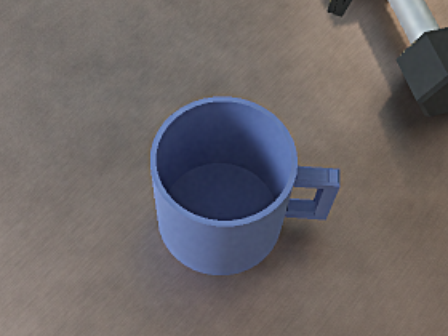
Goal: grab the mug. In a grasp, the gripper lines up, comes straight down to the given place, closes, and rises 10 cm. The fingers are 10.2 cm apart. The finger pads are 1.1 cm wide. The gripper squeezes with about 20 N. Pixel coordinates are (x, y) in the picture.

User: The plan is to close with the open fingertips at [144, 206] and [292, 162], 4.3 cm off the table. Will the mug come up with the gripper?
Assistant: Yes
